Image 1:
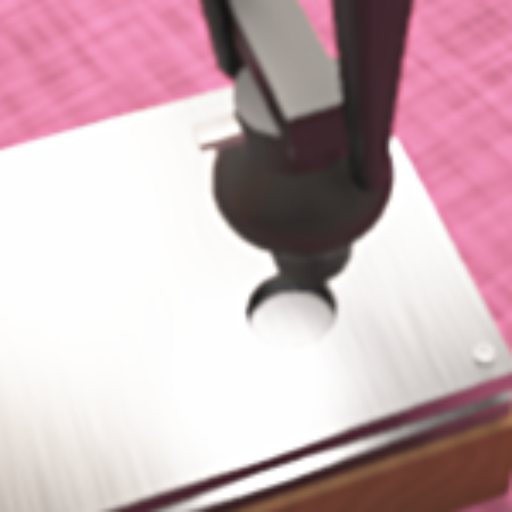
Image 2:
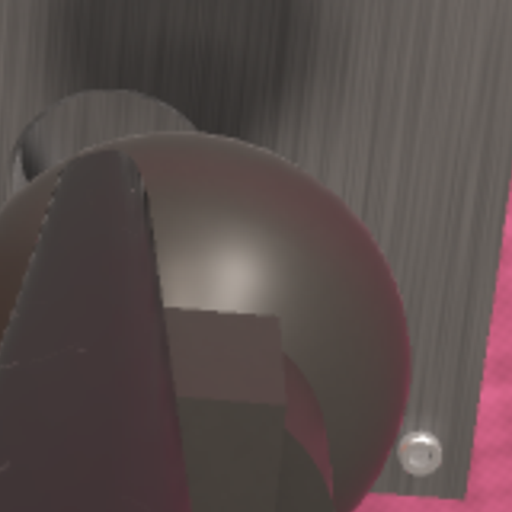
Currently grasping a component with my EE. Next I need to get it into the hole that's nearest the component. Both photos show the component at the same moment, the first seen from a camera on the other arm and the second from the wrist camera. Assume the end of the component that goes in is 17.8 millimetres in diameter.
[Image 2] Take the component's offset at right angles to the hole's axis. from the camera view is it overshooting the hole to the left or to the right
to the right
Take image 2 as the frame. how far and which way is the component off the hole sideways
6.9 mm right
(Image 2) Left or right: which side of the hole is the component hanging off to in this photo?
right
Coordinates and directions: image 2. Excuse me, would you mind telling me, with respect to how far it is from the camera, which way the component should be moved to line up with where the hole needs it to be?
Farther from the camera
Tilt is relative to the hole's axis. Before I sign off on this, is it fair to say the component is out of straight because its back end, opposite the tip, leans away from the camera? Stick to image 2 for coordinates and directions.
No
